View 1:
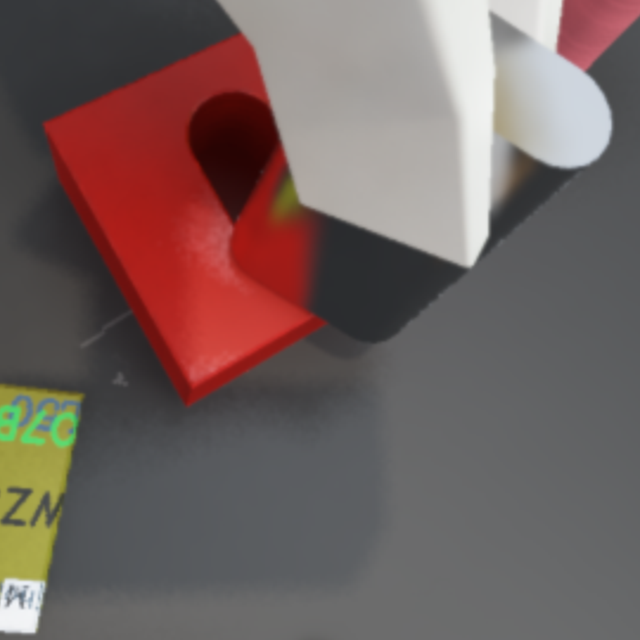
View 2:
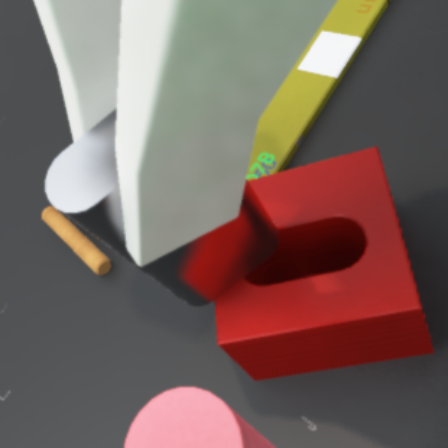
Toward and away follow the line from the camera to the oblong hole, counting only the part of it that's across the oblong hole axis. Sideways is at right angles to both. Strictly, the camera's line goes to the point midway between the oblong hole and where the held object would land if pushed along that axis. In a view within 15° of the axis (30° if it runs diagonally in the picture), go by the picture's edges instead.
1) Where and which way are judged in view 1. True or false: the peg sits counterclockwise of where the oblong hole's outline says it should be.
True.
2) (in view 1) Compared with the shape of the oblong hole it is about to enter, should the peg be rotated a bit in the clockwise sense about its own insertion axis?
Yes
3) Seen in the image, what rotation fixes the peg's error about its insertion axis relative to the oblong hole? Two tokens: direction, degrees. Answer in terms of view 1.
clockwise 28
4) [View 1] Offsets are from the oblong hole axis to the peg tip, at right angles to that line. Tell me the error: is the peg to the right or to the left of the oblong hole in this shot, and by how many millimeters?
To the right, 14 millimeters
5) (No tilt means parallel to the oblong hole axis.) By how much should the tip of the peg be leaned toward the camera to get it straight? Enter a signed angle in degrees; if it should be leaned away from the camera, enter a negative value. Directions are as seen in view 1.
-9°
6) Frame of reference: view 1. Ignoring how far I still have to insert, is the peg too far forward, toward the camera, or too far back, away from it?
It's too far forward.
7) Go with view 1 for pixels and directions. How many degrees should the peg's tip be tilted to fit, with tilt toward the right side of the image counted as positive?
3°
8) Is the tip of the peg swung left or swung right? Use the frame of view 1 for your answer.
It's swung left.
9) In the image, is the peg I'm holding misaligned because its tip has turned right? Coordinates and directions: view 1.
No
